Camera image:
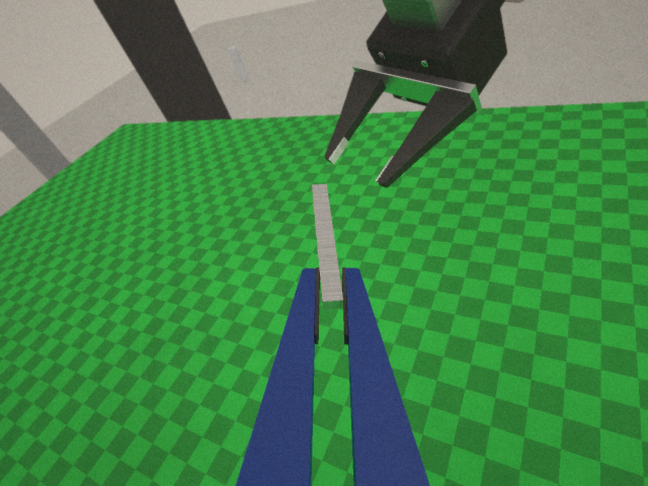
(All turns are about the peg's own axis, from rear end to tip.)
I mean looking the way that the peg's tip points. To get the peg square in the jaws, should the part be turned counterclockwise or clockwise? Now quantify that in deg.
0 degrees
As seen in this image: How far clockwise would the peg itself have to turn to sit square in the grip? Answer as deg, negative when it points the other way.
0
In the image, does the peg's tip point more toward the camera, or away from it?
Away
